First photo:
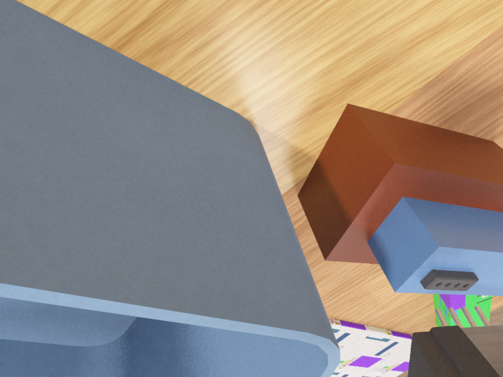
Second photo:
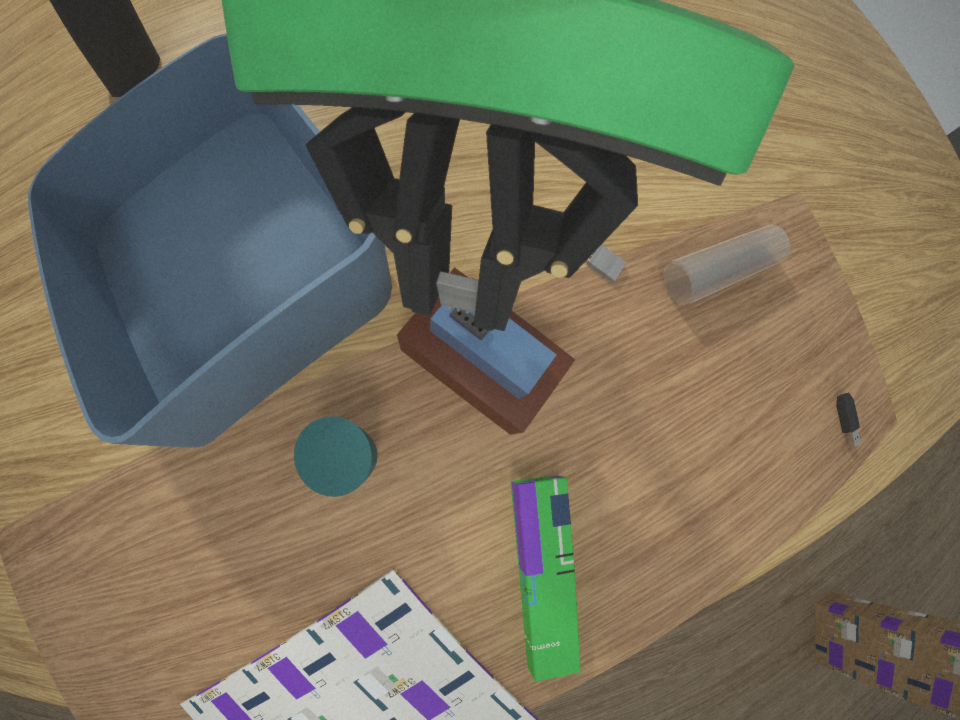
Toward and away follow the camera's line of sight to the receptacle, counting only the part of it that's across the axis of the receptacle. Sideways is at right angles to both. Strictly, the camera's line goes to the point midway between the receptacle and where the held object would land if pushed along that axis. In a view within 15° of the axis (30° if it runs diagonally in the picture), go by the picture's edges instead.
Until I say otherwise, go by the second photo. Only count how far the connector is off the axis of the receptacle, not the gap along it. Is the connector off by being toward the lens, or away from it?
Away from the lens, 1 mm.
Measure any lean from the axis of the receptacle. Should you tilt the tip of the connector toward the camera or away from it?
away
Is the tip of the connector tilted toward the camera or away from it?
toward
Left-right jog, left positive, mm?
-4 mm
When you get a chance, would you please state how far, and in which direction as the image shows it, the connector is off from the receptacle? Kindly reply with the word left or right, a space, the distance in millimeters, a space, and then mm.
left 4 mm
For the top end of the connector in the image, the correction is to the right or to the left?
right
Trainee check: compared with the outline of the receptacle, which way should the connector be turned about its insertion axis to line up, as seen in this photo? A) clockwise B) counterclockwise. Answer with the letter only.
A
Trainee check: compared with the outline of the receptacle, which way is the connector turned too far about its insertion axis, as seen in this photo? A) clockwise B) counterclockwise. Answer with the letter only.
B
